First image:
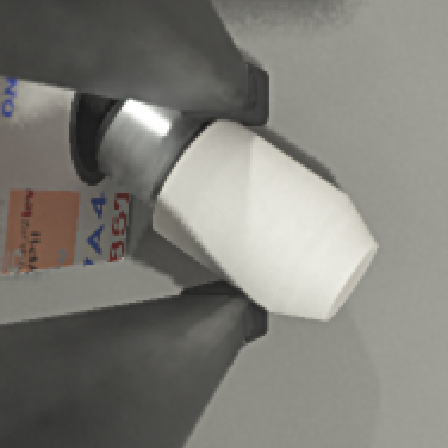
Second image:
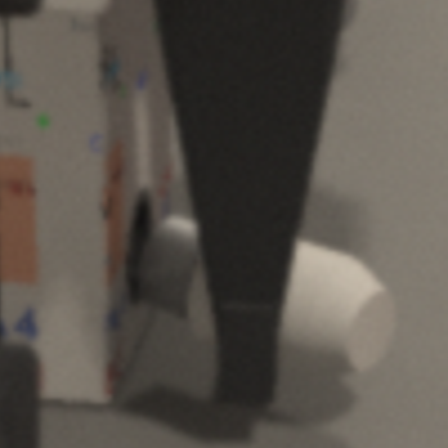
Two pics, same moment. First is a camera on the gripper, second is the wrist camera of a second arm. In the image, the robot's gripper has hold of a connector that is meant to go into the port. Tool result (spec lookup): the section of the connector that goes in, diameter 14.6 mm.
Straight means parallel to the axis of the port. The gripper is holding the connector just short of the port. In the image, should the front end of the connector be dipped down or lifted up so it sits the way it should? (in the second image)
down
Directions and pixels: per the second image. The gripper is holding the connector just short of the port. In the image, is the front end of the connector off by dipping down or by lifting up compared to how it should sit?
up
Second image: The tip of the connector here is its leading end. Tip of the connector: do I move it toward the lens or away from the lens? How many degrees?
Toward the lens, 25°
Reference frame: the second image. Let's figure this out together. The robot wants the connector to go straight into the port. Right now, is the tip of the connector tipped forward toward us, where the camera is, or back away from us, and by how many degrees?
Back away from us, 25 degrees.
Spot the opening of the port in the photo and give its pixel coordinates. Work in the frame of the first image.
(98, 119)
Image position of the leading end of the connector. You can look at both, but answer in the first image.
(119, 121)
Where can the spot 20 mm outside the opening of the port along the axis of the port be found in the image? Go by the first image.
(230, 132)
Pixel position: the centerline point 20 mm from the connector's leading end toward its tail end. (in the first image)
(228, 198)
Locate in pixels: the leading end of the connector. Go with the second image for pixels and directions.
(155, 258)
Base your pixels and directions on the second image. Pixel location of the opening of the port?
(139, 246)
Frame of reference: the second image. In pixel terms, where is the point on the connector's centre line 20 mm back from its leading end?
(258, 293)
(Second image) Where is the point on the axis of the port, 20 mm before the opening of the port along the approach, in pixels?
(267, 256)
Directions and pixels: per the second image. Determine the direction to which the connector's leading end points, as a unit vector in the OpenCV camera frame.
[-0.86, -0.24, 0.45]
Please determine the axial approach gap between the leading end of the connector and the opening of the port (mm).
2
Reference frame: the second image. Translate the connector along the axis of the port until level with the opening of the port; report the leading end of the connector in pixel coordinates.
(140, 257)
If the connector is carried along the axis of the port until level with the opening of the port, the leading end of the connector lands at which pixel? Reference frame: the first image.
(103, 120)
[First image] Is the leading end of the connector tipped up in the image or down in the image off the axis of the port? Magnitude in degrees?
27° up
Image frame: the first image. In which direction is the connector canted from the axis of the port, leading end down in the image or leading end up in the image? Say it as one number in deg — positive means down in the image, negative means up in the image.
-27
